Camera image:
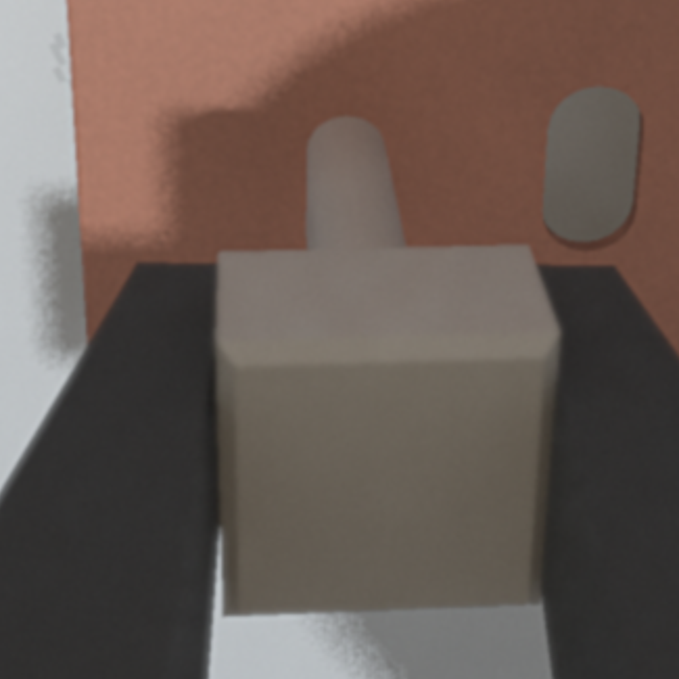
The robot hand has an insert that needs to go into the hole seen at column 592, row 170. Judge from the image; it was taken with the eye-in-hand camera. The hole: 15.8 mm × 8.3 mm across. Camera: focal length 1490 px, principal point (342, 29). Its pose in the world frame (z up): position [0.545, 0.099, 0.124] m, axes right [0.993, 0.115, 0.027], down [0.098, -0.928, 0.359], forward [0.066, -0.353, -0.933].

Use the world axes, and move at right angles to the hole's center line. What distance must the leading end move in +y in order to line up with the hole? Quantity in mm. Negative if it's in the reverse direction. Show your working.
Move right ≈ 20.6 mm, along [0.94, 0.35, 0.00]
Move away from the camera ≈ 6.7 mm, along [0.35, -0.94, 0.00]
y: 20.6 × 0.35 + 6.7 × -0.94 = 0.9 mm
Answer: 0.9
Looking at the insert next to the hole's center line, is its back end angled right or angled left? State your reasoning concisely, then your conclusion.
Leading end at (345, 191)
30 mm back along its center line: (376, 411)
If it were straight, that would be at (358, 411)
The difference has a component of 17.1 px right
At about 15.89 px/mm, that's 17.1 / 15.89 = 1.1 mm
Its back end leans asin(1.1 / 30) = 2° that way, so its leading end points left
Answer: right
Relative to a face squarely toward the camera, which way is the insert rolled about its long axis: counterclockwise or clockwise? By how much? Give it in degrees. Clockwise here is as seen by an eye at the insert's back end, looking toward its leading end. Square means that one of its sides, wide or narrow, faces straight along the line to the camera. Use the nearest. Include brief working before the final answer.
Across its leading end, its midline runs from (312, 192) to (377, 190)
Square to the camera, that would run from (312, 196) to (377, 186)
So it's rolled about 8° clockwise
Answer: clockwise, 8 degrees
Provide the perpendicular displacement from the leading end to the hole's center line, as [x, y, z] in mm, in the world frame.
[21.6, 0.8, 0.0]
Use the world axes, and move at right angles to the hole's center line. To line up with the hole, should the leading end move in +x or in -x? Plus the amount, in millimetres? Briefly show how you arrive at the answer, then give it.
Move right ≈ 20.6 mm, along [0.94, 0.35, 0.00]
Move away from the camera ≈ 6.7 mm, along [0.35, -0.94, 0.00]
x: 20.6 × 0.94 + 6.7 × 0.35 = 21.7 mm
Answer: +x, 21.7 mm
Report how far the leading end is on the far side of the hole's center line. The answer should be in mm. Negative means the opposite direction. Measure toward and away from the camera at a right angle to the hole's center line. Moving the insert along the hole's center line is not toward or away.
-6.7
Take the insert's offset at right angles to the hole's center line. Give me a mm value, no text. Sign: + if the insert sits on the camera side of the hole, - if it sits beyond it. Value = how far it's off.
6.7
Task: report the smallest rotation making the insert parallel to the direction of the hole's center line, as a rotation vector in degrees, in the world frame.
[0, -2, 0]
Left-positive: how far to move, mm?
-20.6 mm
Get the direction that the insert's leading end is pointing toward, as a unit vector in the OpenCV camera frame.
[-0.06, -0.36, 0.93]
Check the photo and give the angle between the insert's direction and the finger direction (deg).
6 degrees
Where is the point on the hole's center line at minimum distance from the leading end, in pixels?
(607, 206)
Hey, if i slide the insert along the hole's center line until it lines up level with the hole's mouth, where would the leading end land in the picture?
(342, 156)
